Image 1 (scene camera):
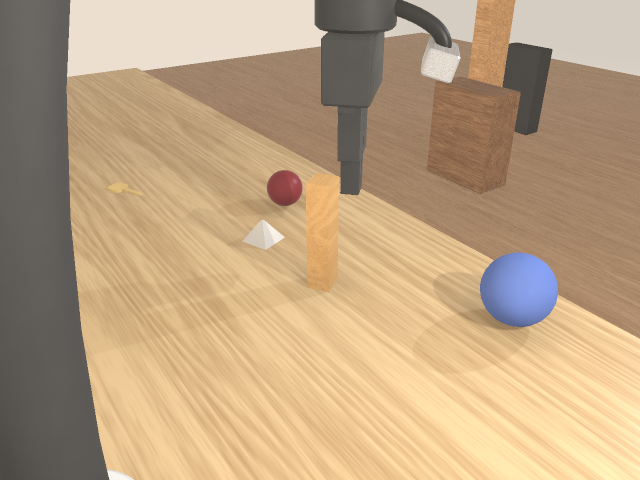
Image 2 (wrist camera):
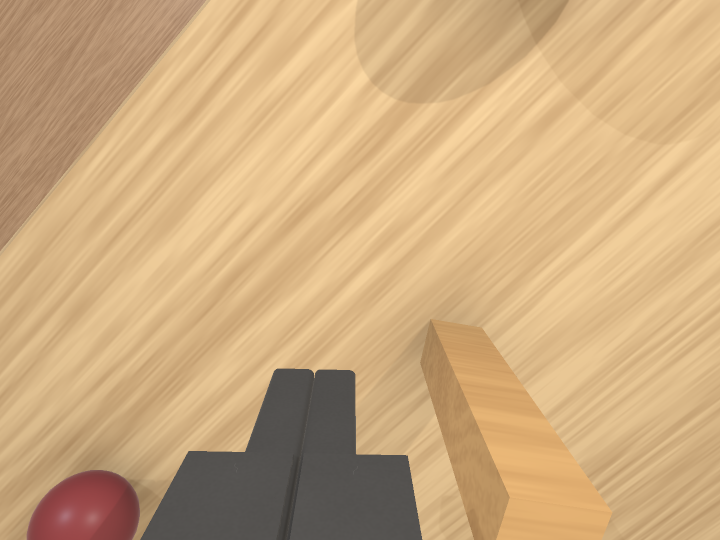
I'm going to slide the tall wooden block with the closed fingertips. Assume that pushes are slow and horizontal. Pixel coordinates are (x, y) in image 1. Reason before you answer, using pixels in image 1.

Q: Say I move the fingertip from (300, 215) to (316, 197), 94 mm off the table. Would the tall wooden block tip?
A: Center of mass: (322, 234)
The push is 94 mm up, and the edge of the base is 14 mm past the center of mass.
Tipping takes table friction over about 0.1, and most tables have more.
Answer: Yes.
